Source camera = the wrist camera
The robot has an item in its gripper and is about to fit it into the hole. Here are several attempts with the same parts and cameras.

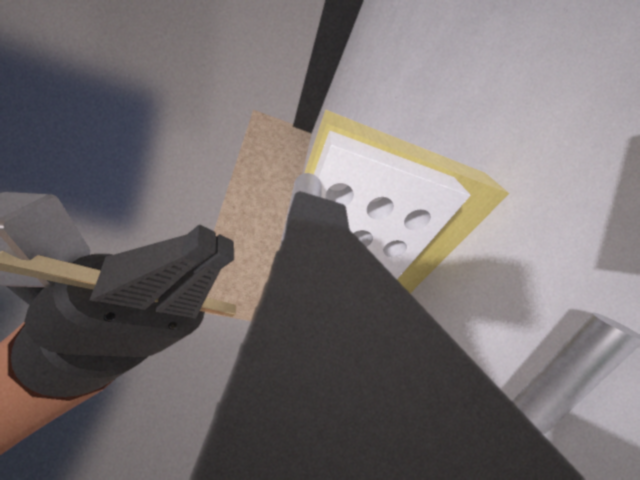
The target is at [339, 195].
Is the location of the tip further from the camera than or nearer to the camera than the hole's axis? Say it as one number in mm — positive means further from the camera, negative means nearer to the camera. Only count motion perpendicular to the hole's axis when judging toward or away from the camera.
-6.0

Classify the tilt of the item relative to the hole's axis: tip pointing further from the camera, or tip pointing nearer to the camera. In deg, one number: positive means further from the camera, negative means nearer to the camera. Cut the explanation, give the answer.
2

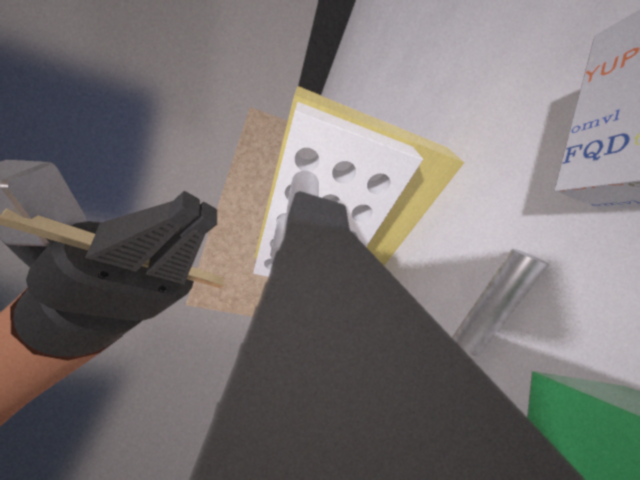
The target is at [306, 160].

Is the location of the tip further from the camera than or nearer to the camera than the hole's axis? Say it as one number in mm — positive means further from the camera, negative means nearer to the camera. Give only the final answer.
0.0

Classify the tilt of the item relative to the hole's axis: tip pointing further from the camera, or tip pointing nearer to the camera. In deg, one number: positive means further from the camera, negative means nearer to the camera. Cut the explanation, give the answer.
0

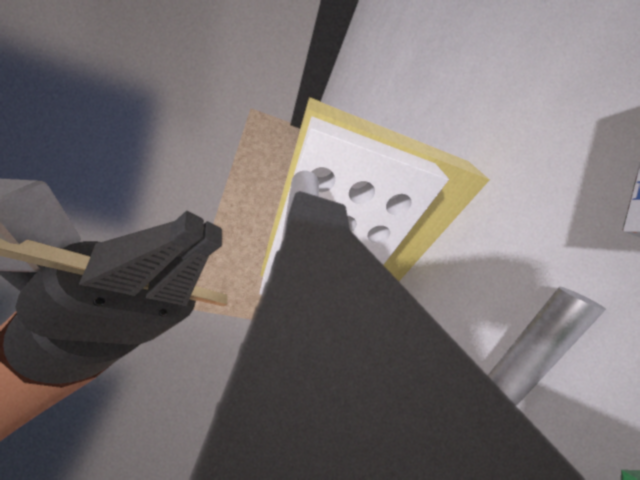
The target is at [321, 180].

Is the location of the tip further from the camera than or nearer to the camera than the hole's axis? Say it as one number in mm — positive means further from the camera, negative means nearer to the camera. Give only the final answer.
-2.4

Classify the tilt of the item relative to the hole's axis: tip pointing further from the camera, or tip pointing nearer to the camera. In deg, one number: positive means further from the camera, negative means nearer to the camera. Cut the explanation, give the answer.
0

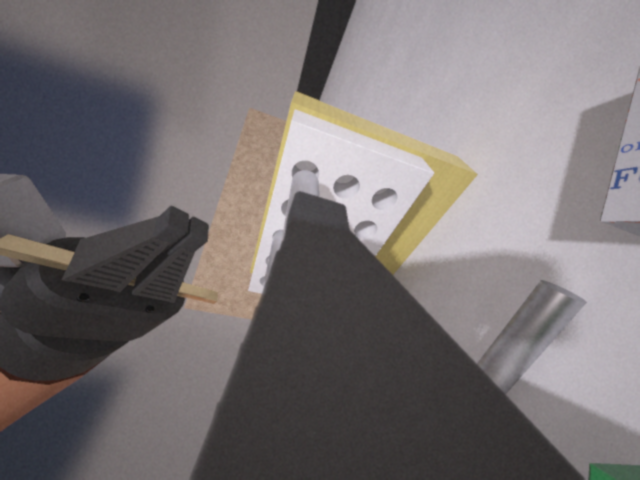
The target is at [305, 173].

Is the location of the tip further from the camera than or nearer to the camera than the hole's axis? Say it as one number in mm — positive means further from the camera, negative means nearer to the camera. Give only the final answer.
0.1

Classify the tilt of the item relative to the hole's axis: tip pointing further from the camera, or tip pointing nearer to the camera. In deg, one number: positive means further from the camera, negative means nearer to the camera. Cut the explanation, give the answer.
0

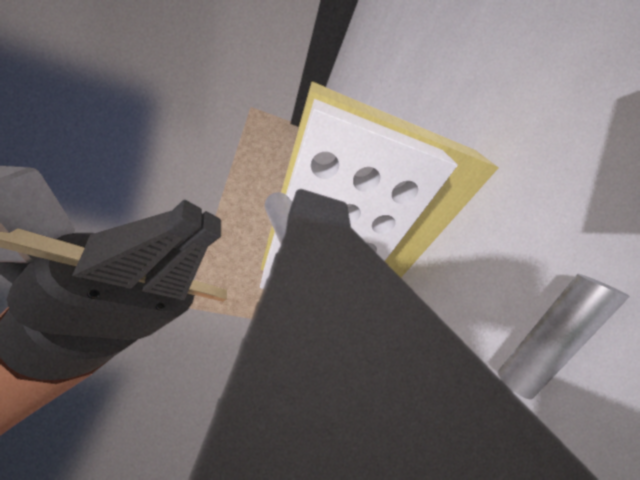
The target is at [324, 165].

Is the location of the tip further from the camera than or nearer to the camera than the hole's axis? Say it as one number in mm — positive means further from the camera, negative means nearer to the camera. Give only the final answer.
16.2

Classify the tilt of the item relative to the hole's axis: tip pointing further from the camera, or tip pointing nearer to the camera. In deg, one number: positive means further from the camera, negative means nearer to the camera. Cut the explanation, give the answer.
16

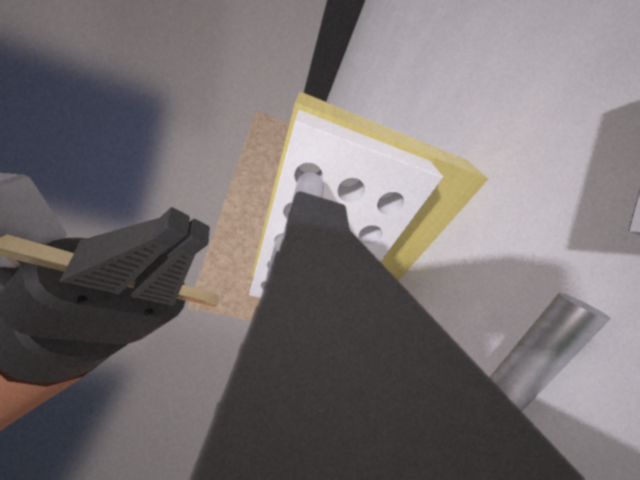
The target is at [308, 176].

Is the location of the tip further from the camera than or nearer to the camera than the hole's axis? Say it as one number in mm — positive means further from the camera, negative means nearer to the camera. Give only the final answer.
2.0

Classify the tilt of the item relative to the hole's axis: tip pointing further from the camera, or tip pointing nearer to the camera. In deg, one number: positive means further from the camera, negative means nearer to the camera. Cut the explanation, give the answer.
1
